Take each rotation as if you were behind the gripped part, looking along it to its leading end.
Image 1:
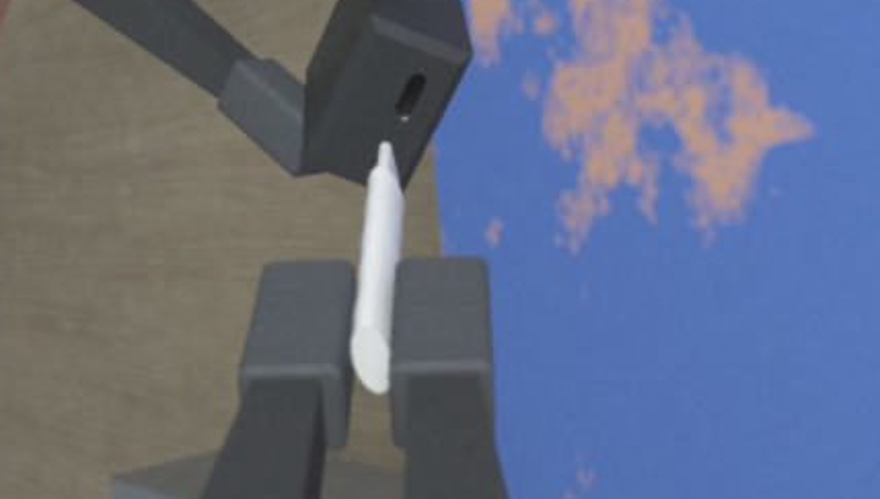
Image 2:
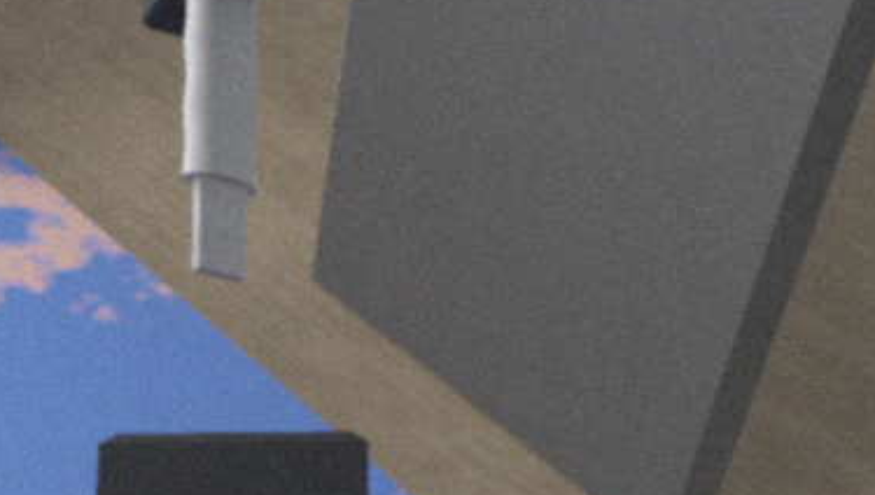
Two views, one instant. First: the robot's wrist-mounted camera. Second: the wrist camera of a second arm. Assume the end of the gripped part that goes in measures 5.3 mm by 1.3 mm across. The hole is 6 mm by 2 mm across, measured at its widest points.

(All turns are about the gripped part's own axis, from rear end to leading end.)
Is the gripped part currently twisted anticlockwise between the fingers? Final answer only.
Yes
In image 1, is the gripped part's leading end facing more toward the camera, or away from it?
Away
